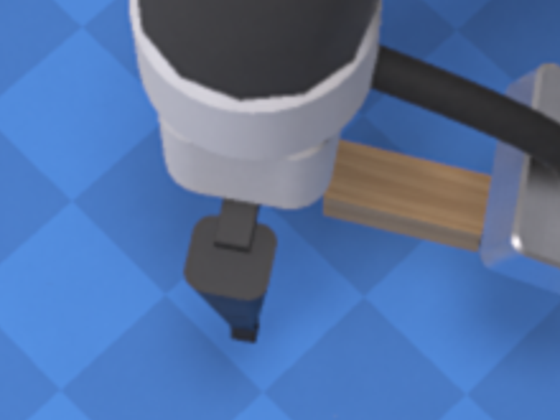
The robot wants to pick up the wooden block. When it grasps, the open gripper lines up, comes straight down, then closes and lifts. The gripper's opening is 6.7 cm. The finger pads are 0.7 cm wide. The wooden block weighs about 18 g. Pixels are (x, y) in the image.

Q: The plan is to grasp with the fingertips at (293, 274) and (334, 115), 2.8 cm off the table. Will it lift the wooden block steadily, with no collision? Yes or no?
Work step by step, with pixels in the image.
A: Way in: clear.
Between the pads: nothing. They close 0.9 cm short of it.
Answer: No
